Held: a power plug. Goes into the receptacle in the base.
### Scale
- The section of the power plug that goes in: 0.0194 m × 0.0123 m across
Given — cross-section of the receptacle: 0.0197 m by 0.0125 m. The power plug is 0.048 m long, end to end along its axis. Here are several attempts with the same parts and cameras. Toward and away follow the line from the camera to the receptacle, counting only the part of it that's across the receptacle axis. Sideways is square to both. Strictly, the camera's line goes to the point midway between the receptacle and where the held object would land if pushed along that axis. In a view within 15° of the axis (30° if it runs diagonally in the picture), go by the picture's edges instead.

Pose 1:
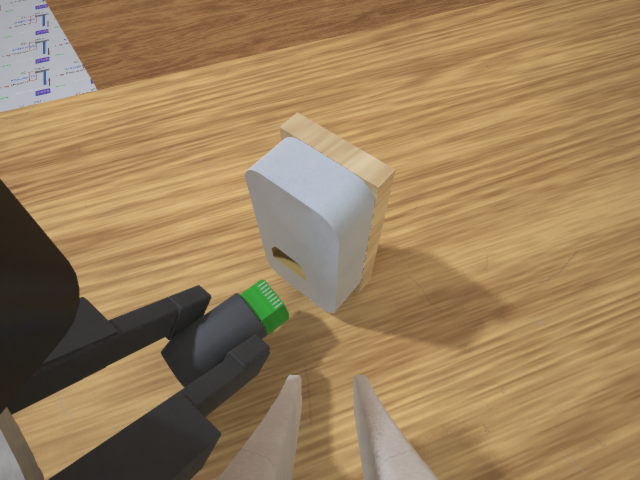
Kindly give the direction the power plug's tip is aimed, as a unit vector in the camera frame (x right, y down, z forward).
[0.77, -0.55, 0.33]

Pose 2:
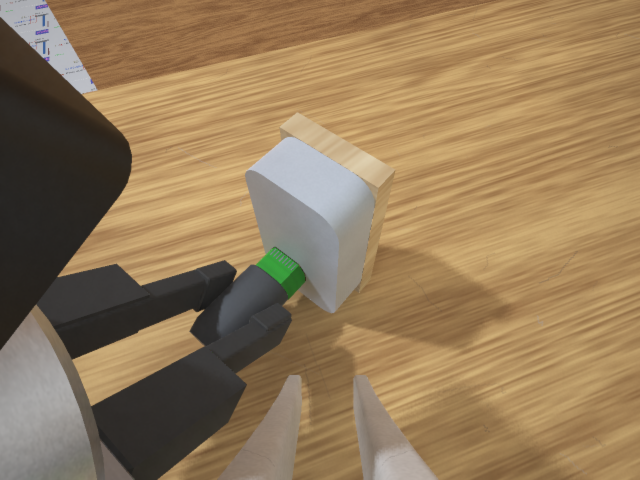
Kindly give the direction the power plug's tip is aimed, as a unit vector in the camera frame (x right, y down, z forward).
[0.64, -0.67, 0.38]

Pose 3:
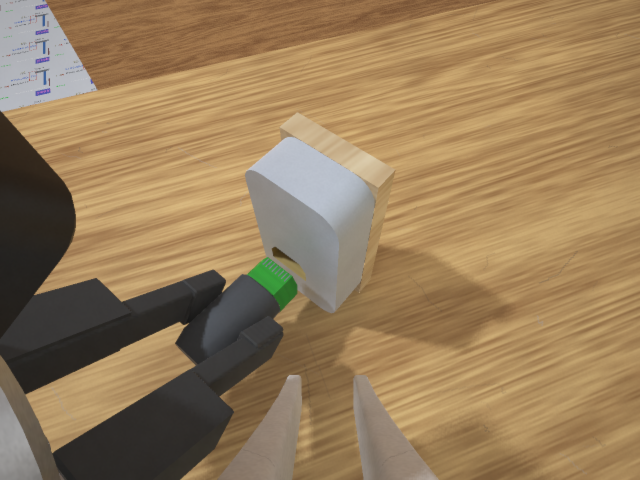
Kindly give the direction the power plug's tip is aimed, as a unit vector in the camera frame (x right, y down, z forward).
[0.63, -0.64, 0.44]

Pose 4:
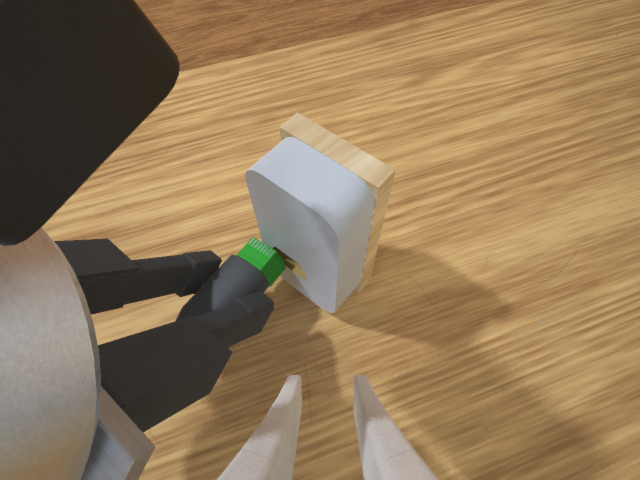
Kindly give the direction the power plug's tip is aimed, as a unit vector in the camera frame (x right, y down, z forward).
[0.58, -0.71, 0.40]

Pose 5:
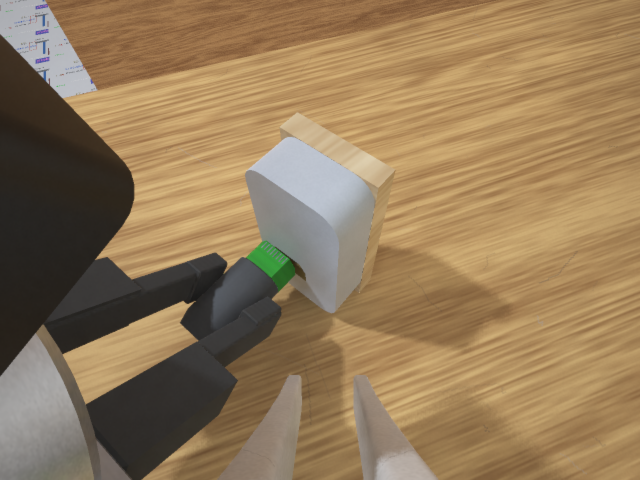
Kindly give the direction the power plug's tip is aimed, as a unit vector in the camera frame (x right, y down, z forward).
[0.64, -0.67, 0.37]

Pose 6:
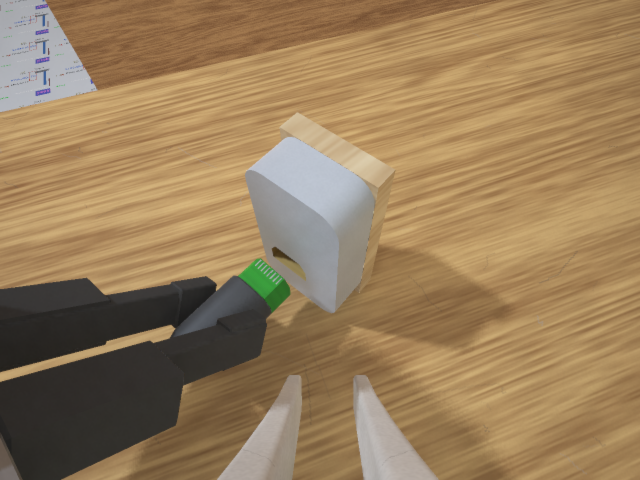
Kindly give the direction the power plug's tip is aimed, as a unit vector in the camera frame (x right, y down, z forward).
[0.66, -0.66, 0.36]

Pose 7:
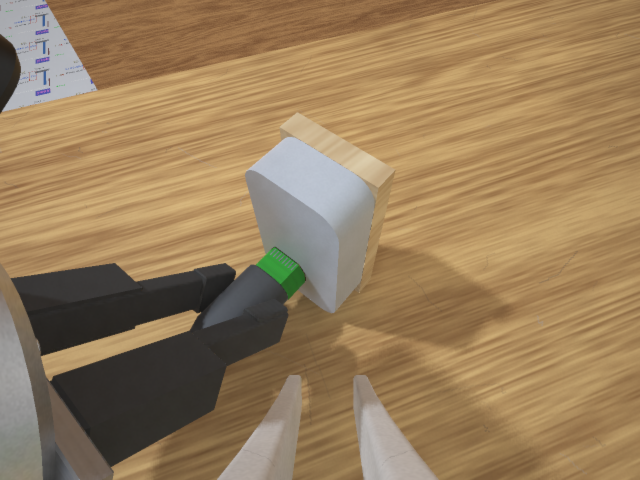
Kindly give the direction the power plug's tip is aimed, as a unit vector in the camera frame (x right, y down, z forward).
[0.64, -0.67, 0.38]

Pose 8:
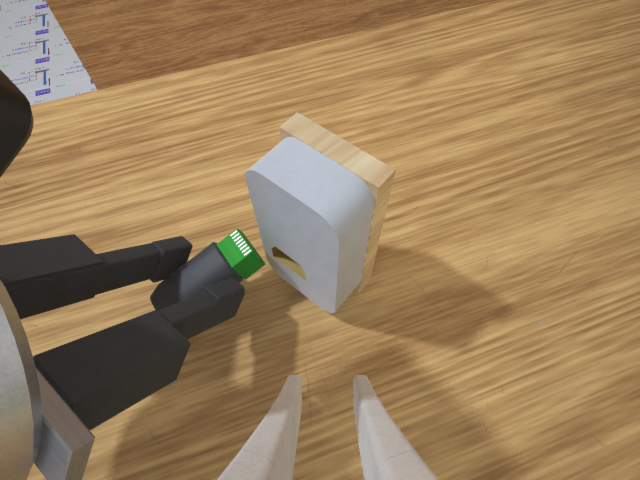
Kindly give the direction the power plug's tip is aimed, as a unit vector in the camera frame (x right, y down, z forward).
[0.79, -0.62, 0.05]
